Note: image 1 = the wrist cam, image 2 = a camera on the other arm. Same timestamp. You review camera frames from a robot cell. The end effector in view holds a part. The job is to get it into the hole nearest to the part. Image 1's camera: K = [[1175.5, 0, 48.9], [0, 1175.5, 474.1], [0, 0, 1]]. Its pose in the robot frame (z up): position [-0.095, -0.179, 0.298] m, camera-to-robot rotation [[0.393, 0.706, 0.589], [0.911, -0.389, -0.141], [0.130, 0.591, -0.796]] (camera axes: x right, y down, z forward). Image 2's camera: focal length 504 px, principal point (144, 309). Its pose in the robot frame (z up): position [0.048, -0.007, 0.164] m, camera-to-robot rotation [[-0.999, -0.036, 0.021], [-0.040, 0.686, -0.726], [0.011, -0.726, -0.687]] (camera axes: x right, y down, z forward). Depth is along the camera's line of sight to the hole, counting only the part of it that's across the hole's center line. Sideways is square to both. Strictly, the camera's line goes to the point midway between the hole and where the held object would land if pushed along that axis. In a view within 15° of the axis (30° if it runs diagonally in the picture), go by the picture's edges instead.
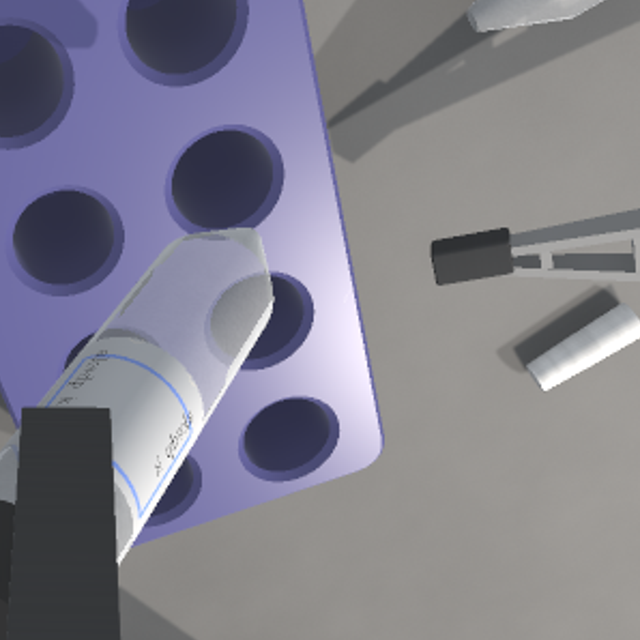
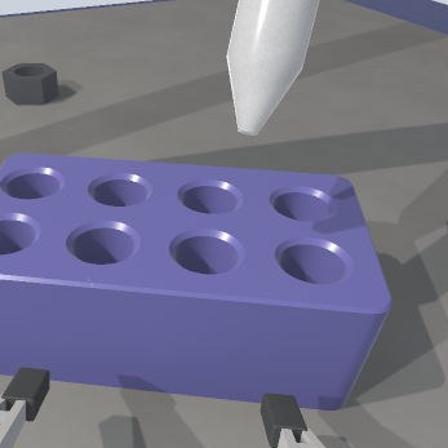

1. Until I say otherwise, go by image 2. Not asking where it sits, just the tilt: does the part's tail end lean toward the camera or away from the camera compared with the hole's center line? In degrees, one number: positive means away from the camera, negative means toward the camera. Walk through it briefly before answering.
If it were straight, the part would be seen about 66° from end-on
It's seen about 99° from end-on
Its tail end leans 99 - 66 = 33° away from the camera, so its leading end points toward the camera
Answer: 33
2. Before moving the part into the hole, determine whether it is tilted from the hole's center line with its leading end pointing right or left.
Left
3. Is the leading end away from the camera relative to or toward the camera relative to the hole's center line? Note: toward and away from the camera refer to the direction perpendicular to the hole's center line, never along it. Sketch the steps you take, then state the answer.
Image 2: leading end at (247, 133), hole at (206, 250)
Image 1: leading end at (247, 240), hole at (224, 184)
Let g be the gap along the axis, d the offset away from image 2's camera, and s the offset to the right in image 2
s ≈ 8.1 mm
In image 2 it looks 37.1 mm out along the axis: 0.81 g + 0.59 d - 0.02 s = 37.1
In image 1 it looks -2.0 mm across the axis (right is positive): -0.94 d + 0.33 s = -2.0
Solving: g = 42.4 mm, d = 5.0 mm
Answer: Away
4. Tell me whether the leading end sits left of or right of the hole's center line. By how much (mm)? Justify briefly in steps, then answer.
Leading end at (247, 133), hole at (206, 250)
Gap along the axis ≈ 42.5 mm
Pushed straight in, it lands at (230, 244)
Its miss has a component of 22.4 px right
Scale that way ≈ 2.76 px/mm
Offset = 22.4 / 2.76 = 8.1 mm
Answer: Right, 8.1 mm
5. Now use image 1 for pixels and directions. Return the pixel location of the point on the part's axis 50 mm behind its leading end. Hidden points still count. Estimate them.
(151, 376)
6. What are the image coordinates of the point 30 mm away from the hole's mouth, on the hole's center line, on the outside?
(260, 242)
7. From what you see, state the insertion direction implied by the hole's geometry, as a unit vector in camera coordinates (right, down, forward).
[-0.13, -0.59, 0.80]
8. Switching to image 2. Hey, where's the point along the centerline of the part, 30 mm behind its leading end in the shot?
(271, 29)
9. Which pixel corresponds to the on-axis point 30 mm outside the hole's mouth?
(215, 175)
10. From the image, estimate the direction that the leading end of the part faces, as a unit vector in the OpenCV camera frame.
[-0.20, 0.96, 0.20]
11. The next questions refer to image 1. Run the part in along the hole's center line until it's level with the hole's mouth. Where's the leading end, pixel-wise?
(196, 157)
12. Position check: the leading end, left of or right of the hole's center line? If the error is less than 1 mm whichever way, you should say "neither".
Left
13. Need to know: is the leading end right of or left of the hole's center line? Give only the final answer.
Left
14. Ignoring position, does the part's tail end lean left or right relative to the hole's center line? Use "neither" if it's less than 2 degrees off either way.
Left
